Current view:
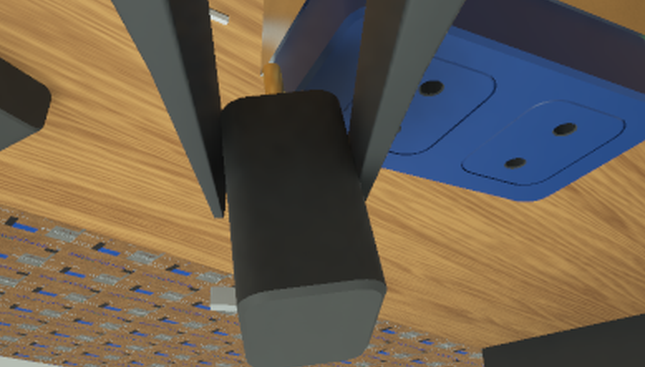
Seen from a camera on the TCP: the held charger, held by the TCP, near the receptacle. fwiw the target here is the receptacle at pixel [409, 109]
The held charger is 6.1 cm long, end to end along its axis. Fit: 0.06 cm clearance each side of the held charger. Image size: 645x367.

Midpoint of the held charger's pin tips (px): [271, 96]
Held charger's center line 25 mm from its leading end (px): [285, 178]
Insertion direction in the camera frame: [0.02, -0.85, 0.53]
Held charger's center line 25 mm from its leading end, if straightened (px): [269, 183]
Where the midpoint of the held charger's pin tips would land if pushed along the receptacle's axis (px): [272, 88]
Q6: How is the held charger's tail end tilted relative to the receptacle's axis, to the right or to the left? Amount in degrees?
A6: 9° right
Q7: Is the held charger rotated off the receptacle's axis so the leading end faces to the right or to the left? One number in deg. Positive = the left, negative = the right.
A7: 9
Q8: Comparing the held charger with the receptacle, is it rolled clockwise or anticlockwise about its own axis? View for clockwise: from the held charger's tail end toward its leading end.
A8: Anticlockwise
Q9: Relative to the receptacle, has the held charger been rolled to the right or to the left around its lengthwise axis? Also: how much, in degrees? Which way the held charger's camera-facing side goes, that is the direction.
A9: 23° left
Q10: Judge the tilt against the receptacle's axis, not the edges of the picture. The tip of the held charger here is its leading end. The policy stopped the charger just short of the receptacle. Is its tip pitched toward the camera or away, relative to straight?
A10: Its tip is pitched away from the camera.
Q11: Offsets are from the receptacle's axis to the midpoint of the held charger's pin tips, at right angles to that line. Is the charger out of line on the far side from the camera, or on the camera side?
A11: On the camera side, 12.4 mm.
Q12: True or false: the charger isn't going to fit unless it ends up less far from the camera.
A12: False
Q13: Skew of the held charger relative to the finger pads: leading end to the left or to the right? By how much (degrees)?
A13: 8° left
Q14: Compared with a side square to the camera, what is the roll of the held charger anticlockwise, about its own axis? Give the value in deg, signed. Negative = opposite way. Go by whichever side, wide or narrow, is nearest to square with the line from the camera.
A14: -5
